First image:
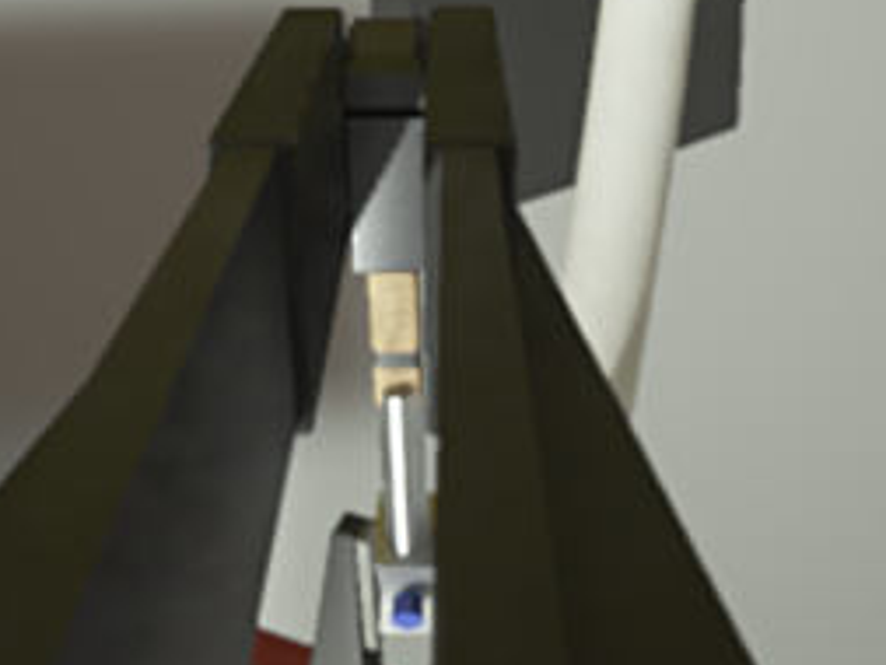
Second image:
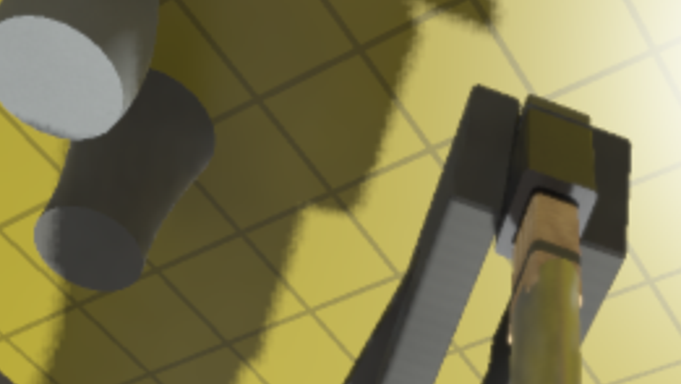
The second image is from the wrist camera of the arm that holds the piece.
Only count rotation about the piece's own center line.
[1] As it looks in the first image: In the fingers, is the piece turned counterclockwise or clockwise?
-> counterclockwise
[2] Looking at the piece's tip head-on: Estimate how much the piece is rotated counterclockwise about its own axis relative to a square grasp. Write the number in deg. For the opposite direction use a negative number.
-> +20.3
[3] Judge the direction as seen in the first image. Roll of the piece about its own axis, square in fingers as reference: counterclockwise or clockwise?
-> counterclockwise
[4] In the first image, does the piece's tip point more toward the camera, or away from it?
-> toward
